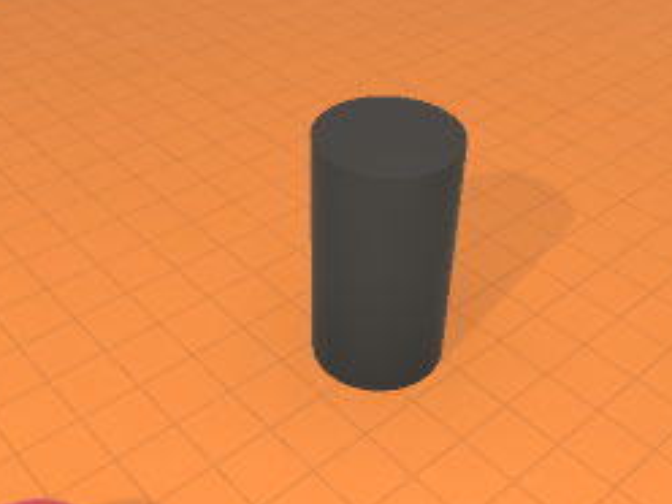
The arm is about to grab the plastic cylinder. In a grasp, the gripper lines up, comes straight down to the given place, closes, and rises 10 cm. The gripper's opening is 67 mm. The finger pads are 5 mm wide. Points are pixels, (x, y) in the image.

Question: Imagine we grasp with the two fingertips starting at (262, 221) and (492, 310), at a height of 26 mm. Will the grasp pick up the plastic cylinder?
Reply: Yes.
